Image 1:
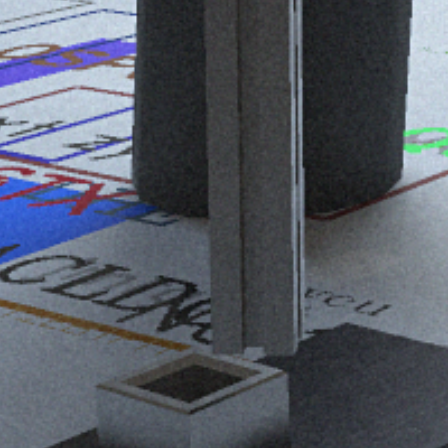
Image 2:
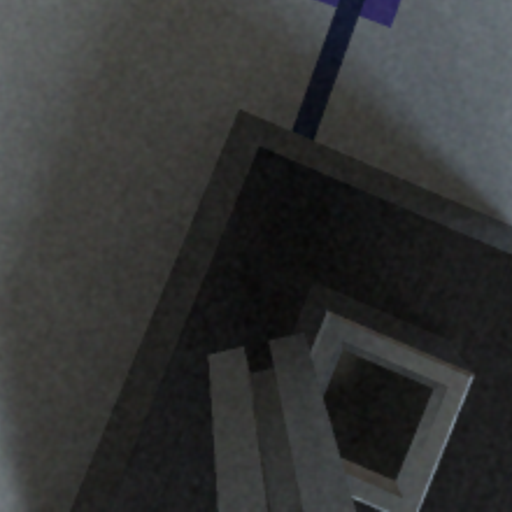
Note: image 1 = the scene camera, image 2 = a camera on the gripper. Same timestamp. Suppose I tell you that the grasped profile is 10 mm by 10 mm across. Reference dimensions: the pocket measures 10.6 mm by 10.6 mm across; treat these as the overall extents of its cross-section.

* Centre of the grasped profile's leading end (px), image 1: (259, 341)
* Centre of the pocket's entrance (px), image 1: (191, 377)
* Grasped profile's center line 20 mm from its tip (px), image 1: (256, 185)
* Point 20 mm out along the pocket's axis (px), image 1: (183, 227)
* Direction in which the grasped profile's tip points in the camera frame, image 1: [-0.02, 0.99, 0.16]
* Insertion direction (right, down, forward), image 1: [0.01, 0.98, 0.20]
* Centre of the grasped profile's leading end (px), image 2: (267, 391)
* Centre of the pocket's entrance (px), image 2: (370, 418)
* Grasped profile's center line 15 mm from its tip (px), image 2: (278, 450)
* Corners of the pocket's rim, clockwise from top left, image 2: (344, 352), (435, 391), (397, 485), (305, 445)
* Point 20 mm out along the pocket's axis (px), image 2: (404, 491)
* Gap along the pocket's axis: 7 mm
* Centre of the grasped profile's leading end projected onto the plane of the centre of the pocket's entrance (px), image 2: (262, 370)
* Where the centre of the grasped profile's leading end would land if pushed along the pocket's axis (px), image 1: (261, 398)
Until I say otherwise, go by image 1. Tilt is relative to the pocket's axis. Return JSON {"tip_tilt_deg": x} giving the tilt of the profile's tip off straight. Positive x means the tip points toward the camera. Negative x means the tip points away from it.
{"tip_tilt_deg": 1.7}
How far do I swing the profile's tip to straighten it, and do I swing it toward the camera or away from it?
1.7°, away from the camera
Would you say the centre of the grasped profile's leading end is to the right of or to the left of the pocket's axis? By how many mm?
9 mm right
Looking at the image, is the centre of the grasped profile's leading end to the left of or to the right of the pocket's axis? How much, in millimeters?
9 mm right
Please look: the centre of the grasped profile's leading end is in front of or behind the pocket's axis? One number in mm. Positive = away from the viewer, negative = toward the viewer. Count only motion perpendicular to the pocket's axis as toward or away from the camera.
-9
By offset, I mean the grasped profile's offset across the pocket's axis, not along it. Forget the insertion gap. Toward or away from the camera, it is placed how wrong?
Too much toward the camera
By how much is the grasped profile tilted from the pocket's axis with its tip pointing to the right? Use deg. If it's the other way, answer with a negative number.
-1.8
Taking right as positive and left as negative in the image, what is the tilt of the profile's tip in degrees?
-1.8°
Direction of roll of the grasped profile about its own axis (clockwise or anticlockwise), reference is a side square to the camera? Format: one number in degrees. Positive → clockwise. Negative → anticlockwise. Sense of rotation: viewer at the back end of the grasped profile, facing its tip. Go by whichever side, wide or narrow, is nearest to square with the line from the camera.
8.9
